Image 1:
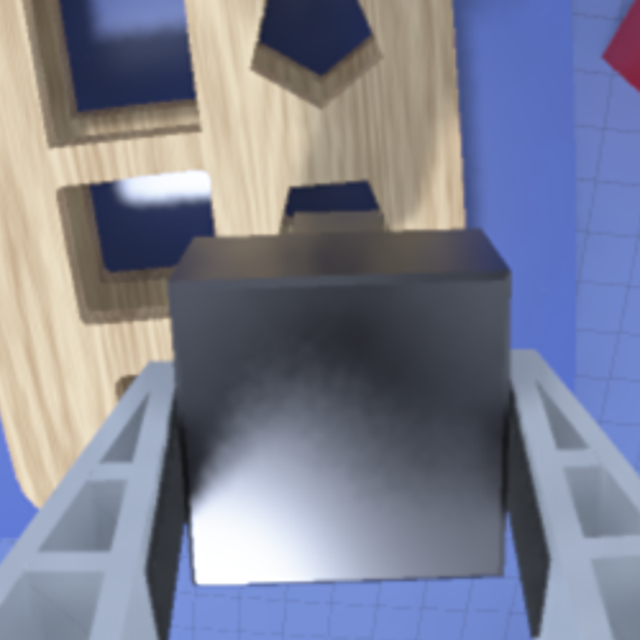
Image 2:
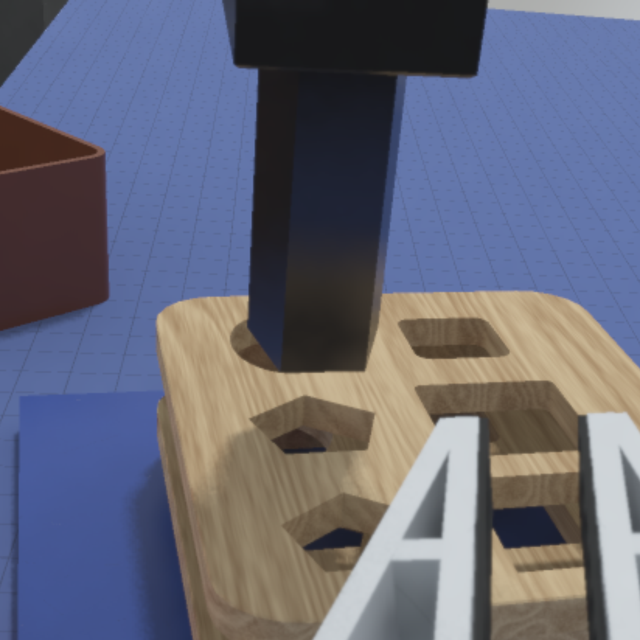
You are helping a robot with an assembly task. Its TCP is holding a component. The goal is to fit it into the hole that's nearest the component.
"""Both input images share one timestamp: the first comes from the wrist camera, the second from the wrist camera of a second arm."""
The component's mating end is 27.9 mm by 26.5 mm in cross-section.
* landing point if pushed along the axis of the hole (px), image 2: (311, 425)
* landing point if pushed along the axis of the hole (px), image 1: (337, 233)
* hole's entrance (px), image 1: (333, 233)
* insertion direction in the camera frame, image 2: [-0.10, 0.89, 0.45]
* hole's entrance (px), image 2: (316, 425)
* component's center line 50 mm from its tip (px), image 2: (334, 117)
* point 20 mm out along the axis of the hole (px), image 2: (320, 341)
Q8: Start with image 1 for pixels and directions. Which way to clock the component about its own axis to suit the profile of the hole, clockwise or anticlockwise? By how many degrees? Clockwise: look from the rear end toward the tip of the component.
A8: anticlockwise, 3°
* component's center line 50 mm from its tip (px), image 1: (341, 335)
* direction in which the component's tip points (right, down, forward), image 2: [-0.14, 0.79, 0.60]
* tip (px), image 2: (316, 339)
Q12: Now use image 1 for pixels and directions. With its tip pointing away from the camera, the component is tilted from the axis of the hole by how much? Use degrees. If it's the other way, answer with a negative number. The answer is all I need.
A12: 10
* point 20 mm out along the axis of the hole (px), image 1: (334, 268)
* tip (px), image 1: (339, 268)
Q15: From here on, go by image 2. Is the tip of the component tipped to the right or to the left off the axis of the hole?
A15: left
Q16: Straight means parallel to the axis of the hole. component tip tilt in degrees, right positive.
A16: -2
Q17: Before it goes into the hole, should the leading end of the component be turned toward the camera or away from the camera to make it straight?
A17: toward
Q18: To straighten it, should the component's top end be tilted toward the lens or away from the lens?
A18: Away from the lens, 10 degrees.
